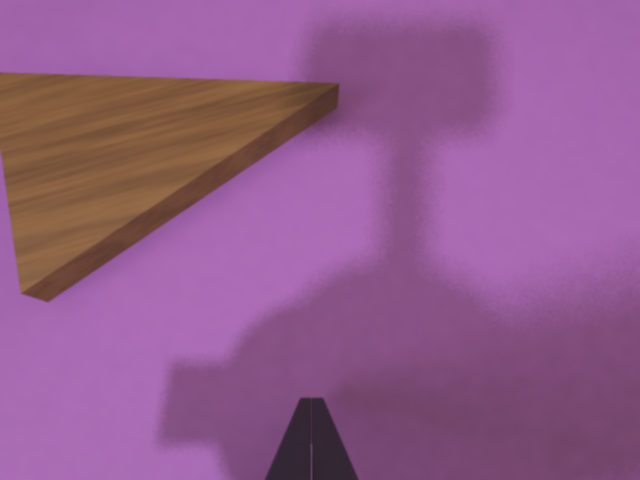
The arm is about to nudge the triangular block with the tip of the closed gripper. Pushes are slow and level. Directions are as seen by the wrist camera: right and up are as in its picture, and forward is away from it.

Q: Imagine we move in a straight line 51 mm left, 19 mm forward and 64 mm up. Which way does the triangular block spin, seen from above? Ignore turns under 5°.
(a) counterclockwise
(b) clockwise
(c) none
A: c
